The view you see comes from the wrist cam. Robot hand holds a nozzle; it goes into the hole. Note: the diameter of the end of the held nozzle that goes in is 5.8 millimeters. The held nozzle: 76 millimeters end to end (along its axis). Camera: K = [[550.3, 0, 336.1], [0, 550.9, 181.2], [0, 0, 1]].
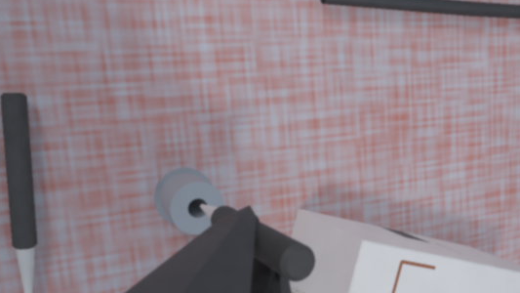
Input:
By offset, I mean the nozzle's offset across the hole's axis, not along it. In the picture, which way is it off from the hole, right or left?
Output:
left
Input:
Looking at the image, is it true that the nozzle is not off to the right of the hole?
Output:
Yes
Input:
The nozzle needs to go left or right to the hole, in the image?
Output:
Right
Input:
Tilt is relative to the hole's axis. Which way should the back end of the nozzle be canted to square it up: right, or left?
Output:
It should be canted left.
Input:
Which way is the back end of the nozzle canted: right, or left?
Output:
It's canted right.
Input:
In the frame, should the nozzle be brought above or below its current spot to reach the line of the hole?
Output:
Below
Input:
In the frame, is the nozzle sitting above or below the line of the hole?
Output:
Above
